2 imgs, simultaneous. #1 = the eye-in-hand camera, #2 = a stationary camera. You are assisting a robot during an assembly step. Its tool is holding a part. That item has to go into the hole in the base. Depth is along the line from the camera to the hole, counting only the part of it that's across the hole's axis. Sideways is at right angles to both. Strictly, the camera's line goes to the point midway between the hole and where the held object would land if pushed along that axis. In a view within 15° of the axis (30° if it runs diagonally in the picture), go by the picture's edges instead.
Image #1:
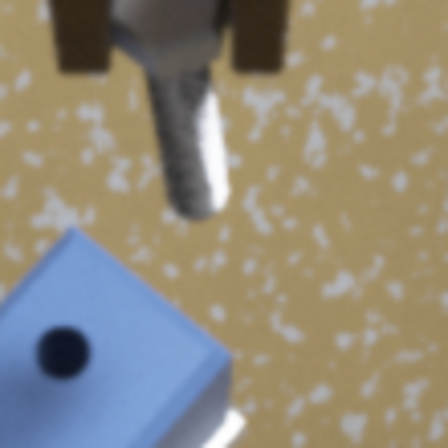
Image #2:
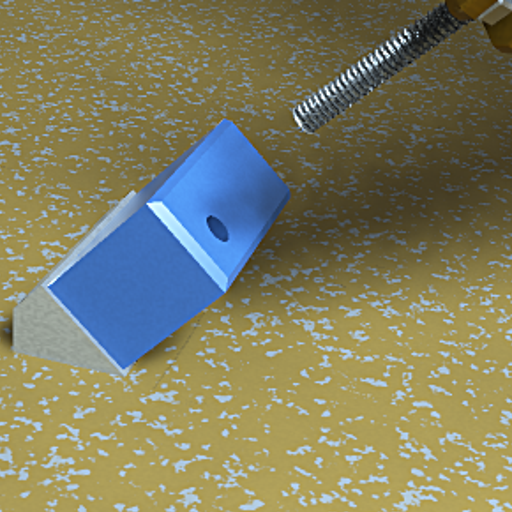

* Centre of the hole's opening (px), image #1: [62, 352]
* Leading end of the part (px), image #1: [196, 195]
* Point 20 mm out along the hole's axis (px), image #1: [49, 288]
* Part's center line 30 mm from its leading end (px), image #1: [172, 32]
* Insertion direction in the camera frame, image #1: [0.01, 0.30, 0.95]
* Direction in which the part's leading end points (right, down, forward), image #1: [0.07, 0.34, 0.94]
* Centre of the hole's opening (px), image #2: [217, 228]
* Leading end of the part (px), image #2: [301, 121]
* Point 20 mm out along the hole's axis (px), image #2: [301, 162]
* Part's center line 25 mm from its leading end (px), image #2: [435, 26]
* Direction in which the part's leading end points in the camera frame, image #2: [-0.73, 0.43, 0.53]
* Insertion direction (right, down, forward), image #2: [-0.69, 0.48, 0.55]
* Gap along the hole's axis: 29 mm
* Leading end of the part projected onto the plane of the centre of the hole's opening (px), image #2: [172, 227]
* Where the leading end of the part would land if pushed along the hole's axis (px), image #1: [196, 301]
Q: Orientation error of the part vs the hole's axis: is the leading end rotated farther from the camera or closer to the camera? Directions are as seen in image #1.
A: Closer
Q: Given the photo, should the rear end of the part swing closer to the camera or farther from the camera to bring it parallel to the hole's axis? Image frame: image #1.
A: Closer
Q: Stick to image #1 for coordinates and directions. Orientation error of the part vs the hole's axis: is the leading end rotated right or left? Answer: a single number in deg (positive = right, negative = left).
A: 3
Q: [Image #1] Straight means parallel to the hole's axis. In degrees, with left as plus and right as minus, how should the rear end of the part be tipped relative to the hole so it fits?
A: -3°
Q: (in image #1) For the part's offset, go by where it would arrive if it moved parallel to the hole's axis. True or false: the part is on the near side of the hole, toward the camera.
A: False
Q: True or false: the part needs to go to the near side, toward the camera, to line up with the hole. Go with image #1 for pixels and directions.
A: True
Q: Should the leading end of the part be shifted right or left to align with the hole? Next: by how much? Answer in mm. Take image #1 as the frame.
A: Left, 13 mm
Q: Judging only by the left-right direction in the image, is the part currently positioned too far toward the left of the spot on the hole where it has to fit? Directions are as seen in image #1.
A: No
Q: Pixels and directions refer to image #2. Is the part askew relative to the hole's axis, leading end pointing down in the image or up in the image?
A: Up
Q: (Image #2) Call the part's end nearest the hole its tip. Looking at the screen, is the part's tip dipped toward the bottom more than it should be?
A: No
